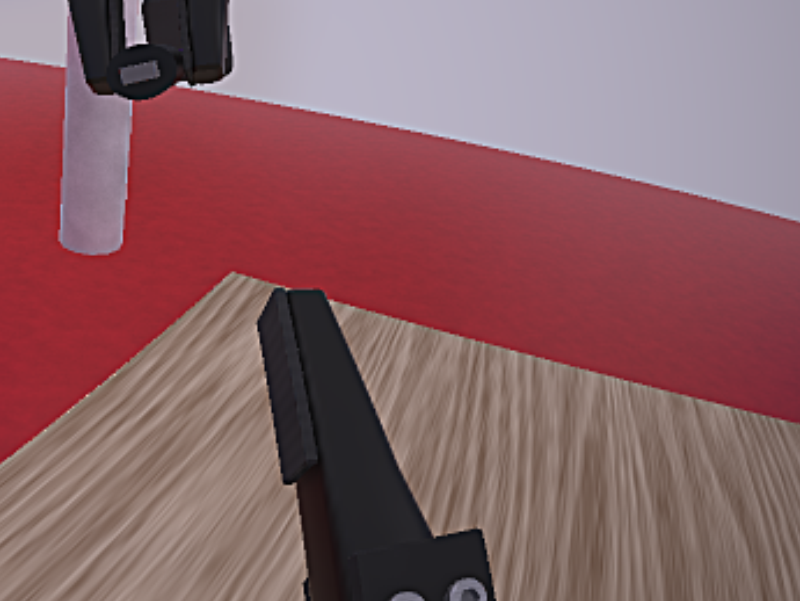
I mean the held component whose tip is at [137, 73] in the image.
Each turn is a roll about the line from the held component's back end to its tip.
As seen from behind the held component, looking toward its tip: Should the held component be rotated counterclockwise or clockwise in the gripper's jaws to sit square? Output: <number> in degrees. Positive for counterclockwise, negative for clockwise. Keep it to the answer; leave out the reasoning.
6
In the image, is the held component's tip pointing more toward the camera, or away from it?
Toward
